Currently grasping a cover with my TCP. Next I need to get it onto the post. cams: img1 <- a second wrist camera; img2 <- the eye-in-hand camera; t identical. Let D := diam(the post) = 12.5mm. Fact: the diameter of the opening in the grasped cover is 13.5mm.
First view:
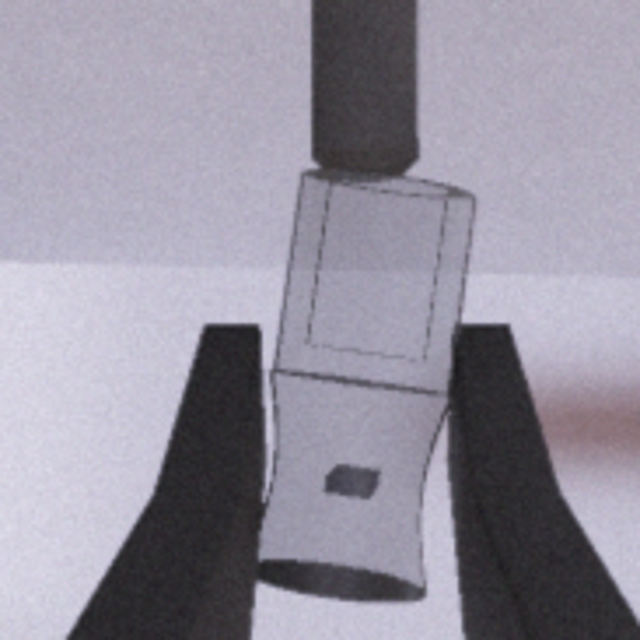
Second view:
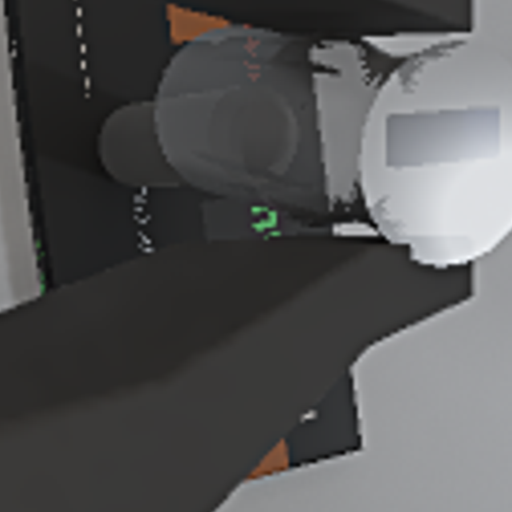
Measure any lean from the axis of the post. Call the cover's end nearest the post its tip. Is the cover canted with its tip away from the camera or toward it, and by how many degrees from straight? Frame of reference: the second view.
Tip toward the camera, 3°
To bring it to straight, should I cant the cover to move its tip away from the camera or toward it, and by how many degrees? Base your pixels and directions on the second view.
Tip away from the camera, 3°
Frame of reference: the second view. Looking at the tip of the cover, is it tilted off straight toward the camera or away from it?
Toward
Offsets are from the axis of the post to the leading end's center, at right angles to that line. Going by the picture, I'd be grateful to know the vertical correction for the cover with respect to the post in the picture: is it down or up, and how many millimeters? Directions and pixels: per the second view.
Down, 3.2 mm
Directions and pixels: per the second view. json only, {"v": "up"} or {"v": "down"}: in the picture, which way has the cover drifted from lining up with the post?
{"v": "up"}
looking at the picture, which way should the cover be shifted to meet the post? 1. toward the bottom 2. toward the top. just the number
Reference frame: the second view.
1
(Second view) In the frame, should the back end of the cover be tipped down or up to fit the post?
up
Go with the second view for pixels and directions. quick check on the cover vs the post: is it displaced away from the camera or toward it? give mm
toward the camera, 4.7 mm
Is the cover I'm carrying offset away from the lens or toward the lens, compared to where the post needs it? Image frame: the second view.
It's offset toward the lens.
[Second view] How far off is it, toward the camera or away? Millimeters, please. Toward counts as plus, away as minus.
+4.7 mm
